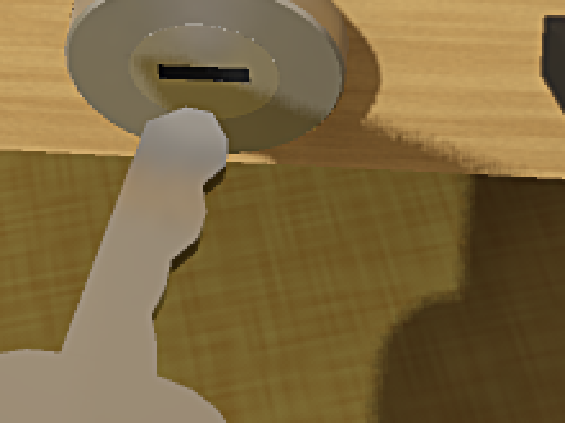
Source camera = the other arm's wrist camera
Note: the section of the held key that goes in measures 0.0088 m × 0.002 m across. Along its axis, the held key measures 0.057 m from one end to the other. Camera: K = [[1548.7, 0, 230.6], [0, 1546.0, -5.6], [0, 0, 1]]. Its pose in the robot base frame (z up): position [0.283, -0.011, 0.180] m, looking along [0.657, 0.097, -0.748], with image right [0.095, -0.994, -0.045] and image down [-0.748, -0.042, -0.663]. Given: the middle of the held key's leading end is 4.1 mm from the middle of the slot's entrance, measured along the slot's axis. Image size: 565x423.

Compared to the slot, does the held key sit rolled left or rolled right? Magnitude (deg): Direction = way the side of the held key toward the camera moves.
right, 5 degrees
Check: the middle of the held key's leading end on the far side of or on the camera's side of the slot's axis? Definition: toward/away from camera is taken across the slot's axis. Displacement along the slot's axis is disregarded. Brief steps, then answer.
Tip at [198, 116], slot at [203, 73]
Gap along the axis ≈ 4.1 mm
Pushed straight in, it lands at [203, 83]
Its miss has a component of 9.9 px away from the camera
Scale that way ≈ 6.23 px/mm
Offset = 9.9 / 6.23 = 1.6 mm
So: far side
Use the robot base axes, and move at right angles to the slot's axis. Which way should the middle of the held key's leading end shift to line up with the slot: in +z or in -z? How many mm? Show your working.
Move right ≈ 0.0 mm, along [0.00, -0.99, -0.14]
Move away from the camera ≈ -1.6 mm, along [0.00, 0.14, -0.99]
z: 0.0 × -0.14 + -1.6 × -0.99 = 1.6 mm
So: +z, 1.6 mm
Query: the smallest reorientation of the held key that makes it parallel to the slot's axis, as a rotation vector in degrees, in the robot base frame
[0, -6, 8]
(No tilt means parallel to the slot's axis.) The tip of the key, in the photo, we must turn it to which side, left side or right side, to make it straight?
left
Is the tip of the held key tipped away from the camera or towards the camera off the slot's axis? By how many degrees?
away, 5 degrees
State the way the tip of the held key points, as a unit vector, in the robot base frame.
[0.99, -0.13, -0.11]
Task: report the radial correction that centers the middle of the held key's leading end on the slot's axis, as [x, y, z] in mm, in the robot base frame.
[0.0, -0.2, 1.6]
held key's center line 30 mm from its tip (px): [110, 374]
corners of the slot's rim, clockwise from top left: [157, 64], [249, 68], [250, 82], [159, 78]
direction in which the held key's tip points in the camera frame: [0.23, -0.66, 0.72]
